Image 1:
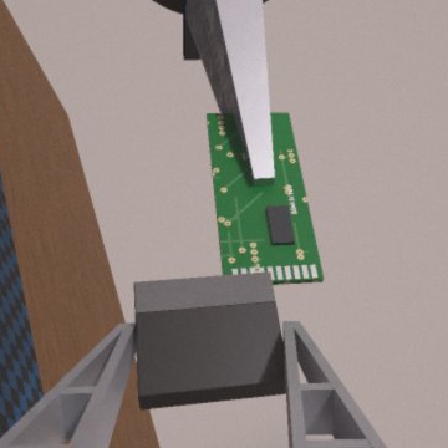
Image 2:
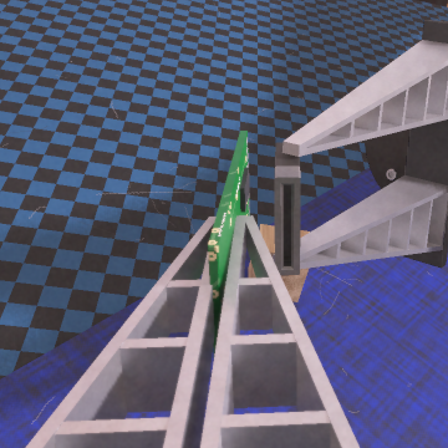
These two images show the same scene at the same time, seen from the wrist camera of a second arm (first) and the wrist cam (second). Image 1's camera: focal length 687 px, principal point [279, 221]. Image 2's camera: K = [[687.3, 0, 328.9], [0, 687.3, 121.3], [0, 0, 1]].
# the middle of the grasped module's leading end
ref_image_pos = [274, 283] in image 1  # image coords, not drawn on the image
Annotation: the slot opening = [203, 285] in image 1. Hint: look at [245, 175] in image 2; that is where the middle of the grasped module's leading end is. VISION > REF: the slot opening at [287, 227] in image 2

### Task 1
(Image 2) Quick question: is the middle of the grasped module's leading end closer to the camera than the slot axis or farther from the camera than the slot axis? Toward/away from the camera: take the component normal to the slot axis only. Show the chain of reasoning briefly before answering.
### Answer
Image 2: leading end at [245, 175], slot at [287, 227]
Image 1: leading end at [274, 283], slot at [203, 285]
Let g be the gap along the axis, d the offset away from image 2's camera, and s the offset to the right in image 2
s ≈ -10.9 mm
In image 2 it looks -12.3 mm out along the axis: 0.47 g + 0.88 d + 0.06 s = -12.3
In image 1 it looks -1.5 mm out along the axis: 0.85 g + 0.52 s = -1.5
Solving: g = 4.9 mm, d = -15.9 mm
Answer: Closer
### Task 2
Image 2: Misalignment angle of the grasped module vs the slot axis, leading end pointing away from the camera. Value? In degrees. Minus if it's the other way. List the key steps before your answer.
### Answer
If it were straight, the grasped module would be seen about 24° from end-on
It's seen about 23° from end-on
Its rear end leans 24 - 23 = 1° closer to the camera, so its leading end points farther from the camera
Answer: 1
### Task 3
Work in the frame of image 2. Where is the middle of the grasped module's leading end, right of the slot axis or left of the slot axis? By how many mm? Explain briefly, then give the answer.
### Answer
Leading end at [245, 175], slot at [287, 227]
Gap along the axis ≈ 5.1 mm
Pushed straight in, it lands at [246, 167]
Its miss has a component of 44.3 px left
Scale that way ≈ 4.05 px/mm
Offset = 44.3 / 4.05 = 10.9 mm
Answer: 10.9 mm left
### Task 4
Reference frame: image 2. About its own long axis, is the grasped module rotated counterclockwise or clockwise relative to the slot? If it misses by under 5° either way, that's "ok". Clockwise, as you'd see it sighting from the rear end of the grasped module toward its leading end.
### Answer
ok
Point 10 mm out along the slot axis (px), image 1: [198, 245]
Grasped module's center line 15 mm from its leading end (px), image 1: [266, 230]
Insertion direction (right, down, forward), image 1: [0.16, 0.79, -0.59]
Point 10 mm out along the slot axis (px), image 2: [287, 247]
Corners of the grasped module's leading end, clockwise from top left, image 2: [240, 130], [247, 130], [250, 219], [243, 219]
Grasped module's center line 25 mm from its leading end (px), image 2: [235, 223]
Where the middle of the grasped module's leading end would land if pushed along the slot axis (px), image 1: [277, 303]
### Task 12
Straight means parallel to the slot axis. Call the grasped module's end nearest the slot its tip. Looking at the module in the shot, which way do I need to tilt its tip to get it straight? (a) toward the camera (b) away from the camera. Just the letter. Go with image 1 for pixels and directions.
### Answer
b
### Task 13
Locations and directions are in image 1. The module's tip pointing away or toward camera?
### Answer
toward
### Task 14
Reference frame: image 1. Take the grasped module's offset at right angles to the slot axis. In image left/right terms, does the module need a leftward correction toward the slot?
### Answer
Yes
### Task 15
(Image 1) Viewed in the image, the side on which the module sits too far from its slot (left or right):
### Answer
Right
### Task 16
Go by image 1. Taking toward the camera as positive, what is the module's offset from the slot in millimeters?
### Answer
-12.0 mm
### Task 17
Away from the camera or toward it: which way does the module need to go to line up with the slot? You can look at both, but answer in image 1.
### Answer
toward
